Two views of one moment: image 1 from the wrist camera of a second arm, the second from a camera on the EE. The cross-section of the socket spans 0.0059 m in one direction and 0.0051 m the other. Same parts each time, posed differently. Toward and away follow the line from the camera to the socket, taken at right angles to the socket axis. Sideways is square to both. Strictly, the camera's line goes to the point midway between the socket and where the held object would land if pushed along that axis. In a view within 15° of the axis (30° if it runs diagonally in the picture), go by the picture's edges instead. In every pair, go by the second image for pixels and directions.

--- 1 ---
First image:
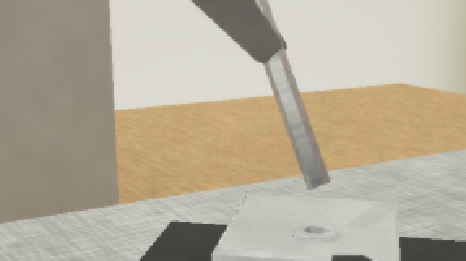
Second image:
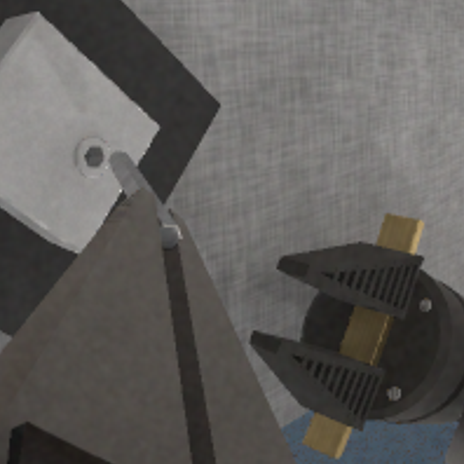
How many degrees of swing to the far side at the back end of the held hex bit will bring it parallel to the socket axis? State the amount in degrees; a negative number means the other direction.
19.8

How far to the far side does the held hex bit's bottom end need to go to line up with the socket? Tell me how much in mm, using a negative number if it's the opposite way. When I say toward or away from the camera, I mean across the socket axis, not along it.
-0.2

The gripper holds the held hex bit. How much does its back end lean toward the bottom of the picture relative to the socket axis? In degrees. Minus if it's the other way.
16.3

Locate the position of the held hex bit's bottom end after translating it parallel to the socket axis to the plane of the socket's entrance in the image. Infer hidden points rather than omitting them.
(95,156)

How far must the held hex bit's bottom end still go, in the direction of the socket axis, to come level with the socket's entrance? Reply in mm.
10.0 mm

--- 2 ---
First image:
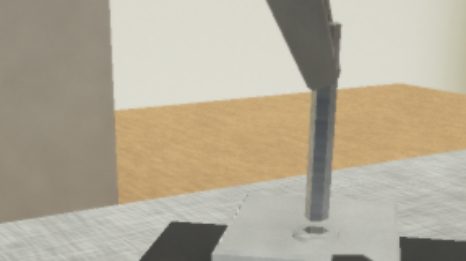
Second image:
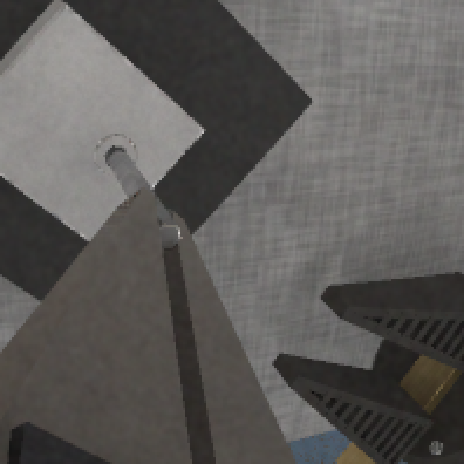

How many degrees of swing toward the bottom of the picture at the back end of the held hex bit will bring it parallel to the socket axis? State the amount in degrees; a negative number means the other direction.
0.0

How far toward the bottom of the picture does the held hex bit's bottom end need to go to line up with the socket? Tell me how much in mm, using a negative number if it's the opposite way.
0.0

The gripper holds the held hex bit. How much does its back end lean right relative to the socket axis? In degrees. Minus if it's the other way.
0.0

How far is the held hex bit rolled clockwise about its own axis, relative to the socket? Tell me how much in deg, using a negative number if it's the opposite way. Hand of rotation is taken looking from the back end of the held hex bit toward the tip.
0.0

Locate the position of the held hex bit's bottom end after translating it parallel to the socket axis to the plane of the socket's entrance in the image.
(116,156)

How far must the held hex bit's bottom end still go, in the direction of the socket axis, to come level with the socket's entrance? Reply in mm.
2.7 mm

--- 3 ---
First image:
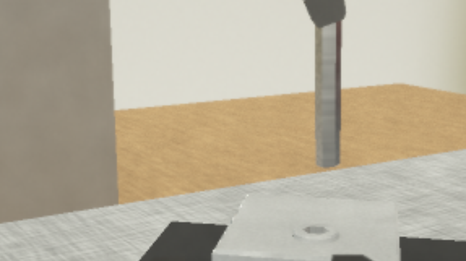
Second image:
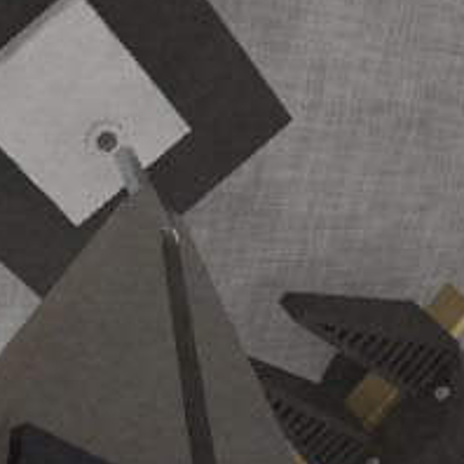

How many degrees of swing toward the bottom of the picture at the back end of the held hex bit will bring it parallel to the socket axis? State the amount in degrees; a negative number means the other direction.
-2.3

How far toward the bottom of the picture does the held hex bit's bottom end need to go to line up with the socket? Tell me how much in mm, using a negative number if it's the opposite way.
1.1

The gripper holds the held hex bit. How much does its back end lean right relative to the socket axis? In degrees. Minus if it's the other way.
-2.6

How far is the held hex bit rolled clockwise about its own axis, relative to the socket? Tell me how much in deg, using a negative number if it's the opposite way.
-8.1

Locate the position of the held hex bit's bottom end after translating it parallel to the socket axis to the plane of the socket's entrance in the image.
(112,137)

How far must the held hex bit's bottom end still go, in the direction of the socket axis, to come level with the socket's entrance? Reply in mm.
14.7 mm

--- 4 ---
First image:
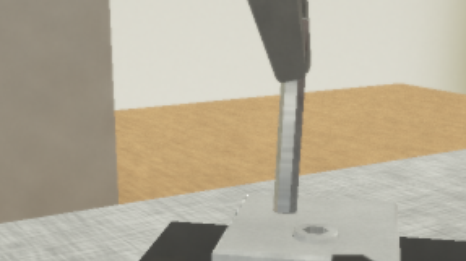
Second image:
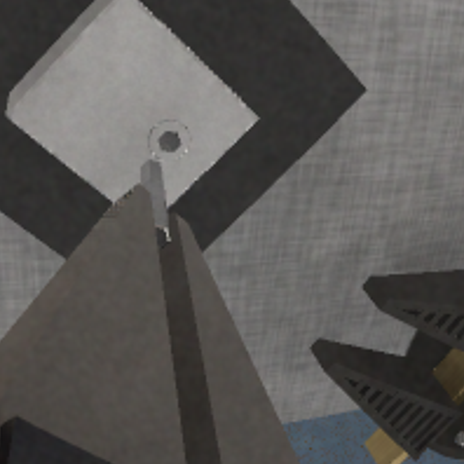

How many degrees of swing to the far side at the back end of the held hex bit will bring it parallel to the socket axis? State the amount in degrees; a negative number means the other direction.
10.9

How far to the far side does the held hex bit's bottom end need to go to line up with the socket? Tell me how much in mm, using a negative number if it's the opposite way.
-2.8

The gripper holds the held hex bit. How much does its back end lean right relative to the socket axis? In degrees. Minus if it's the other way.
-4.6

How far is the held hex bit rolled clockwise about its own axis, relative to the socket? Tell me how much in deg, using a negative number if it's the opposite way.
2.6

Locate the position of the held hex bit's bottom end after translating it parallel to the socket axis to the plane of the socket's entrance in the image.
(149,163)

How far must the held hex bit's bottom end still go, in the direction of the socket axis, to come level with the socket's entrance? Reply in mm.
3.5 mm

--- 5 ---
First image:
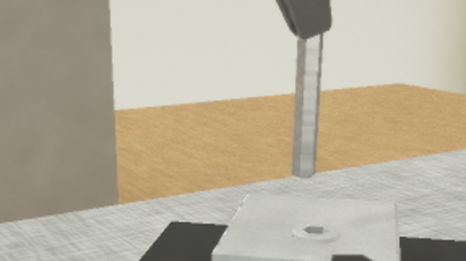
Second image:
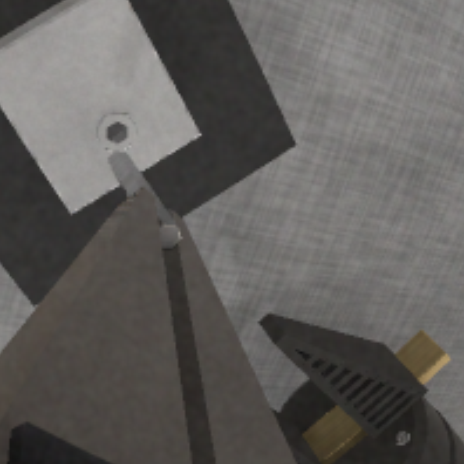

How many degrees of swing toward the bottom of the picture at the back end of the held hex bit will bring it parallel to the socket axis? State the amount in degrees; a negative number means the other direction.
-0.1

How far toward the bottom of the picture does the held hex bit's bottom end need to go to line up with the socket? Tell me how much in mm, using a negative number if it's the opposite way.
-2.7

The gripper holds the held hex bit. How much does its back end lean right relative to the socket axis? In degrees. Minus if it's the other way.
0.1

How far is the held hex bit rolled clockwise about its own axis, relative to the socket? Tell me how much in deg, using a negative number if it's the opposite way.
-17.8

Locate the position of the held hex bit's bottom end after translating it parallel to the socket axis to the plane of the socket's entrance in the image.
(108,144)

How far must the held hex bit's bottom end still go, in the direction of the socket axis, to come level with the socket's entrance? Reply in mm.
12.6 mm

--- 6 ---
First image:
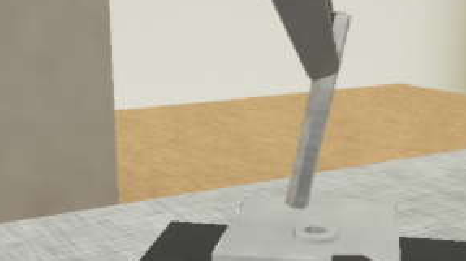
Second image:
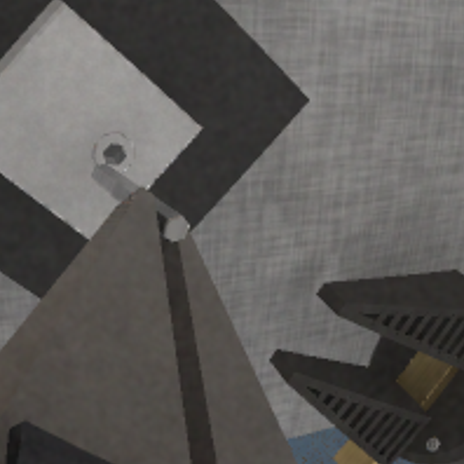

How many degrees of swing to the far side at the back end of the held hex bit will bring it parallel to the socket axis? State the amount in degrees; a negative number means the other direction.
1.2

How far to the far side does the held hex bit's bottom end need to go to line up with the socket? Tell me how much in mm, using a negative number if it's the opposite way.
-0.5

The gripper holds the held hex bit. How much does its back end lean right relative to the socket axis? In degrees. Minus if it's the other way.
9.8

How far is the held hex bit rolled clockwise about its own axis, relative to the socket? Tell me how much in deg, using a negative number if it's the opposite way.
-18.5

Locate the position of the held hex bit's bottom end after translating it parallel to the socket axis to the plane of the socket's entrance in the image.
(97,166)

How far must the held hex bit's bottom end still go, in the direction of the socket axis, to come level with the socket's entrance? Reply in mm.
5.1 mm
